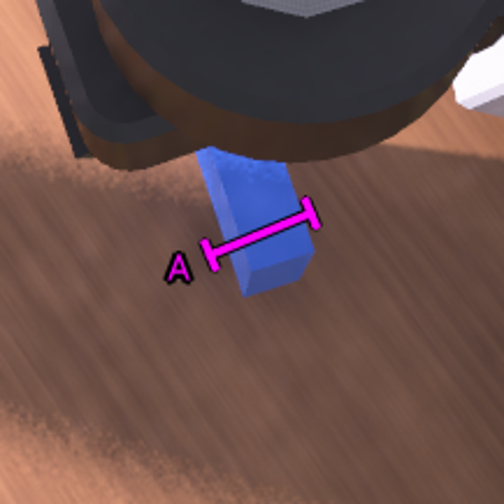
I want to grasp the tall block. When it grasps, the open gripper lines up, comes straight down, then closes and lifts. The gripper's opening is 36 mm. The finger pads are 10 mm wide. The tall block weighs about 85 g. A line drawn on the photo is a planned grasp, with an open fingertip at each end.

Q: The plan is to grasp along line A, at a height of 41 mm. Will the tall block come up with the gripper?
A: Yes.
